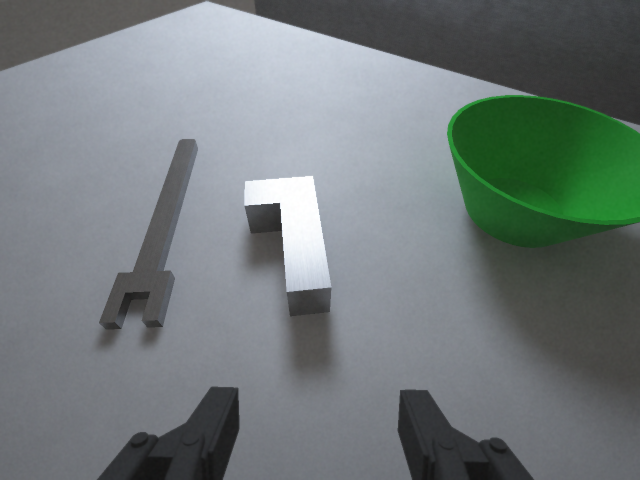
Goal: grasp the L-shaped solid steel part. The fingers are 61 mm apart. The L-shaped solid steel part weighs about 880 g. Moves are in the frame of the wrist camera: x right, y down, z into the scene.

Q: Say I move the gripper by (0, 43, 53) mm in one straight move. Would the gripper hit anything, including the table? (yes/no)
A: yes
